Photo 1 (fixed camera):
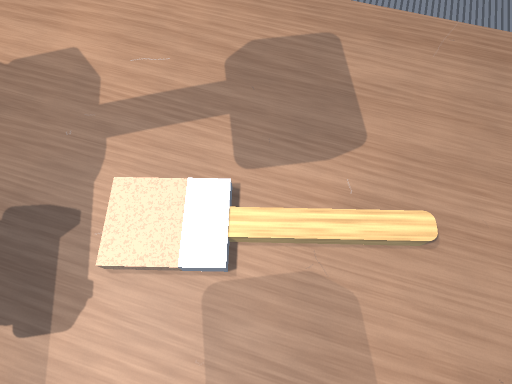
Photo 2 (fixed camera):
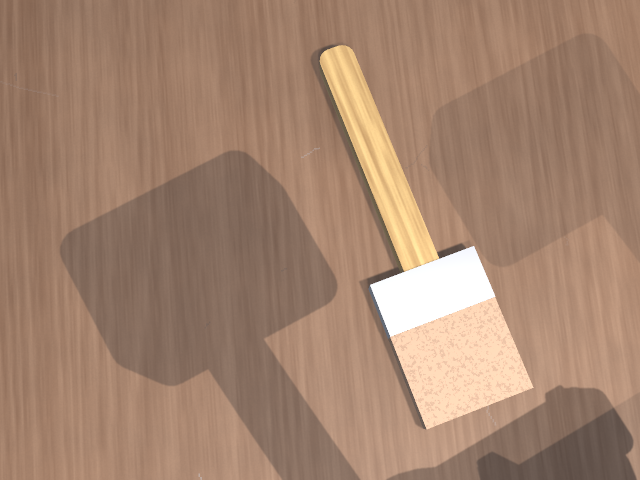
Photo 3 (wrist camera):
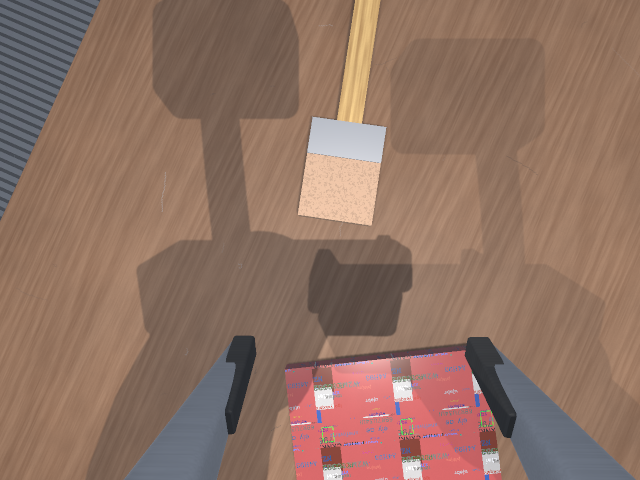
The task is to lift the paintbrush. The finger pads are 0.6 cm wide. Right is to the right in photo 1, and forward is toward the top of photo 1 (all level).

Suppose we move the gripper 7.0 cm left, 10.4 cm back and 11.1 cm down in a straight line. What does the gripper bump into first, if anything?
Nothing
